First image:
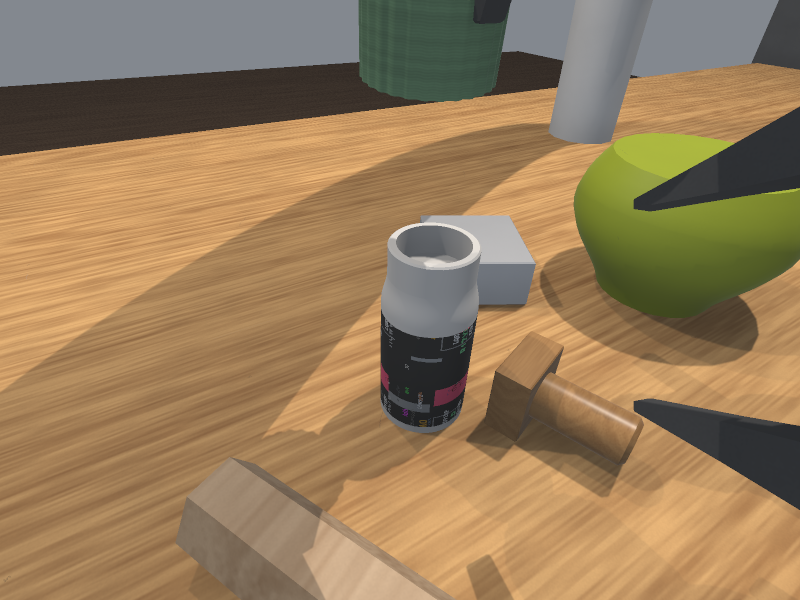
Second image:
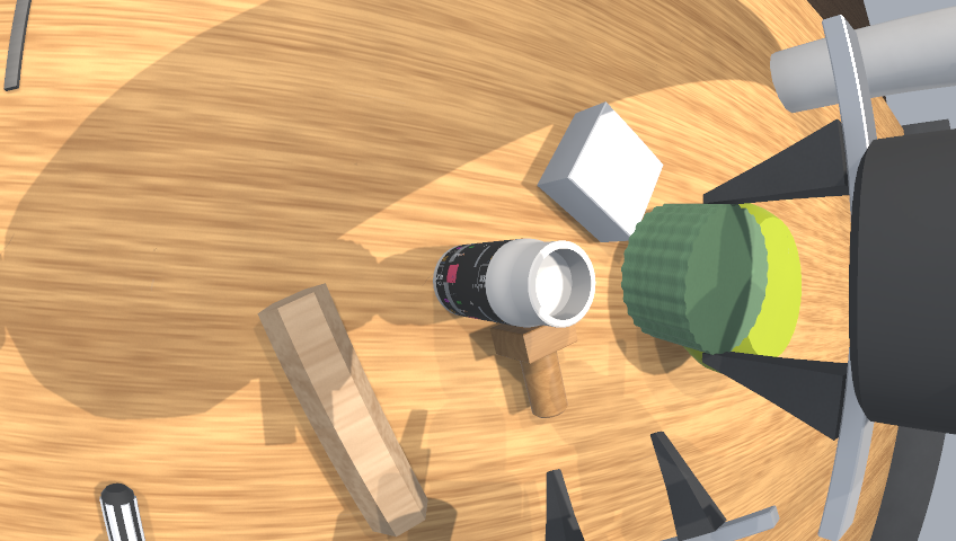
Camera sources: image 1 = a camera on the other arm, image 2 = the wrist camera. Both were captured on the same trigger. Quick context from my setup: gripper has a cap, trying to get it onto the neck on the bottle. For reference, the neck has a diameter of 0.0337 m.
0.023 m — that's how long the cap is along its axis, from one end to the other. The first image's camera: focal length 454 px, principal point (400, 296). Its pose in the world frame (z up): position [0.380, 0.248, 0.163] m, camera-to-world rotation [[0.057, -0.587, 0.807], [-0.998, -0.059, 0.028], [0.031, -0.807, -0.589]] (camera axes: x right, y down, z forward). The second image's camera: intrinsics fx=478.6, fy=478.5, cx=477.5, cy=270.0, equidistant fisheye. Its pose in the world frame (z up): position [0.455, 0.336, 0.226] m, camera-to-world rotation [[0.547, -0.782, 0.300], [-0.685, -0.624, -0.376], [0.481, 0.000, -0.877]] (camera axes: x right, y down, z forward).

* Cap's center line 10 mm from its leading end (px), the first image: (430, 38)
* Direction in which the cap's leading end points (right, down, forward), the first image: [-0.05, 0.73, 0.68]
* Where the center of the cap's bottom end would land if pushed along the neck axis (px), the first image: (417, 239)
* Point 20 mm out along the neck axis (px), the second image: (600, 285)
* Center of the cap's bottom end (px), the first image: (427, 76)
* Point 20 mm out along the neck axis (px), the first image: (439, 190)
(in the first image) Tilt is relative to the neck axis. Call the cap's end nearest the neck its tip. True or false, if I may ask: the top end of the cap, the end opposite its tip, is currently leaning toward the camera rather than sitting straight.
True
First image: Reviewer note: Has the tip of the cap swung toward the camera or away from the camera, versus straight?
The tip has swung 7° away from the camera.
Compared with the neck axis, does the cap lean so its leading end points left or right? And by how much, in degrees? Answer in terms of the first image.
1° left
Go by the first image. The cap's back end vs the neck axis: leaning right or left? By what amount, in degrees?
1° right
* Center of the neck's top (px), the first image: (434, 243)
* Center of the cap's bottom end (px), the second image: (669, 271)
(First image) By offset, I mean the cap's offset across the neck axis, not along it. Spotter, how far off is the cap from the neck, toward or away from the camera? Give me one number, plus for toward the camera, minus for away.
-1.6 mm
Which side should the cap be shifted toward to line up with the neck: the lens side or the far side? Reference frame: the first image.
the lens side
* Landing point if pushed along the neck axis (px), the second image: (557, 270)
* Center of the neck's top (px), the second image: (564, 284)
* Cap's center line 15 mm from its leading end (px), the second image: (709, 277)
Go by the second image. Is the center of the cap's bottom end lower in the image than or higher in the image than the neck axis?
Higher
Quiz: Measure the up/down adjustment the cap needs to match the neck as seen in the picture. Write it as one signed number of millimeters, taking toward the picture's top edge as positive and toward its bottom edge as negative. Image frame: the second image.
-5.0 mm
